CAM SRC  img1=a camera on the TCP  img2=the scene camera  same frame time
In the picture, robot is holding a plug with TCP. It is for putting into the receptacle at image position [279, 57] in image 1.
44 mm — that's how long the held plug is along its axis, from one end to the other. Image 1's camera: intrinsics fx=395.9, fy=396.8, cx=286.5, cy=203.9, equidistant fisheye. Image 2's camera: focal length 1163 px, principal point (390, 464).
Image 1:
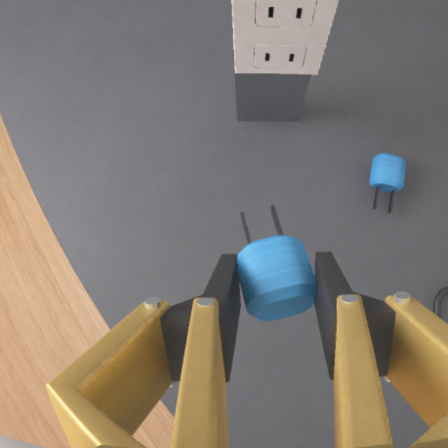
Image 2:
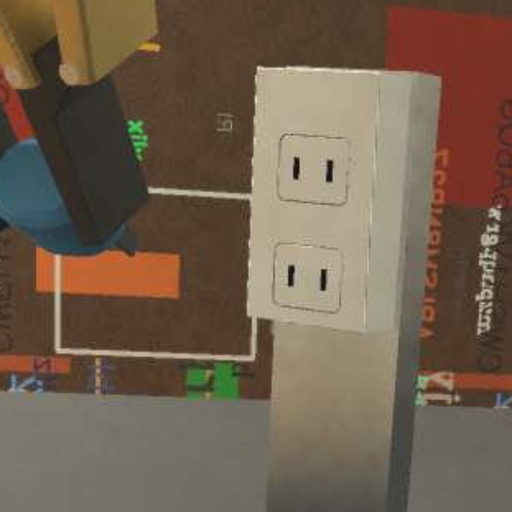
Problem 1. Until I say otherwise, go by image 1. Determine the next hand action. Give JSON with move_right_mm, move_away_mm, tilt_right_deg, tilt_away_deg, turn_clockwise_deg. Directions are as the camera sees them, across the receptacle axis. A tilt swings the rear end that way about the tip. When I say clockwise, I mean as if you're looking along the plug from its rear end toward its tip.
{"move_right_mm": 11.0, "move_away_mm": 13.6, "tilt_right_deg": -13, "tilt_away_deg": 24, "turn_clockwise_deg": 4}
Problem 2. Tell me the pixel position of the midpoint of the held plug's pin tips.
(257, 212)
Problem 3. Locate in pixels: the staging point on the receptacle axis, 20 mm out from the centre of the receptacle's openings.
(280, 89)
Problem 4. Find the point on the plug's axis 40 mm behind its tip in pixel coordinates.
(282, 298)
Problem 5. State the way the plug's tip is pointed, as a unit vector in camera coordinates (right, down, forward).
[-0.26, -0.76, 0.60]
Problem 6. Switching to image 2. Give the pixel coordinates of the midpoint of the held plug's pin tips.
(113, 244)
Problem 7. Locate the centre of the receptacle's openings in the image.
(307, 277)
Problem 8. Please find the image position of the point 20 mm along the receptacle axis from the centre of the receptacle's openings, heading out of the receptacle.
(275, 281)
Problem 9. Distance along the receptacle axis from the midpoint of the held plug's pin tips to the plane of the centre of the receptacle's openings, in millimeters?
87 mm
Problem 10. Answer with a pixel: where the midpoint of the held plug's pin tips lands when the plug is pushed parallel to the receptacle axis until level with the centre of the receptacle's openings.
(279, 235)
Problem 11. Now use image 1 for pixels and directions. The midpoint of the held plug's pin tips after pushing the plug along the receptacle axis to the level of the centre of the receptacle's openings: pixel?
(257, 41)
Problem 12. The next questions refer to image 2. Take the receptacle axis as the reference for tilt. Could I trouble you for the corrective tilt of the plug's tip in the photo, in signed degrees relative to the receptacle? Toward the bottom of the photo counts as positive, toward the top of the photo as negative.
-21°
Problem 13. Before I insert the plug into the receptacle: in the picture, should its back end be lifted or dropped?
Dropped
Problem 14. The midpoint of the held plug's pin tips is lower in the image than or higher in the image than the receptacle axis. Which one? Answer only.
Higher
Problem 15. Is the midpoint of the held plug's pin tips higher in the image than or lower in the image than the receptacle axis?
Higher
